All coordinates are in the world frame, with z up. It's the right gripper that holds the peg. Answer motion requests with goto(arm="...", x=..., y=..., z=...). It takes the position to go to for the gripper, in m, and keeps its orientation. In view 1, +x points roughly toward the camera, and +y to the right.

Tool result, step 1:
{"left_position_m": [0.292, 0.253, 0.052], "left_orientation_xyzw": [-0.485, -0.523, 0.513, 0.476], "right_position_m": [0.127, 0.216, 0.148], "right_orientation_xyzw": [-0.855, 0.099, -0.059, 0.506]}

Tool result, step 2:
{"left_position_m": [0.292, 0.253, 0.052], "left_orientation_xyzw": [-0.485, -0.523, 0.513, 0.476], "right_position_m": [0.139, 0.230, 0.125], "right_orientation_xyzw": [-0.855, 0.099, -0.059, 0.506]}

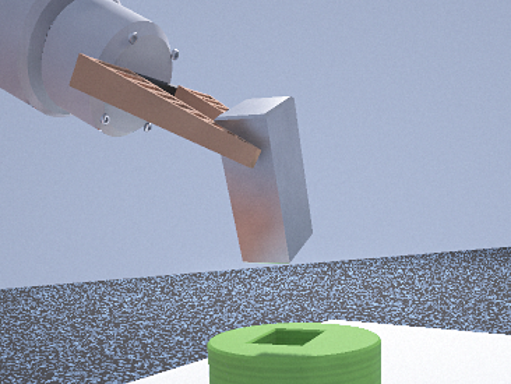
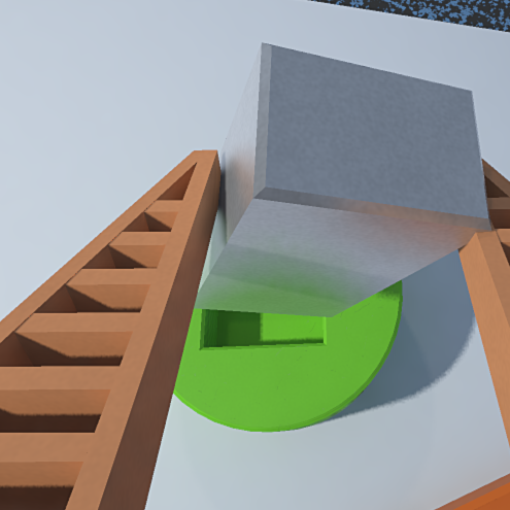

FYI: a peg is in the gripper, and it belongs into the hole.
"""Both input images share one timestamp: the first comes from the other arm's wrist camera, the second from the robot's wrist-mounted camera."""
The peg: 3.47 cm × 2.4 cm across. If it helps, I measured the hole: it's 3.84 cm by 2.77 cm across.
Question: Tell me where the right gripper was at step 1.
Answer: [0.127, 0.216, 0.148]

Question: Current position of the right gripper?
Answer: [0.139, 0.230, 0.125]

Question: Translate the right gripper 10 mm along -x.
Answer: goto(arm="right", x=0.129, y=0.230, z=0.125)
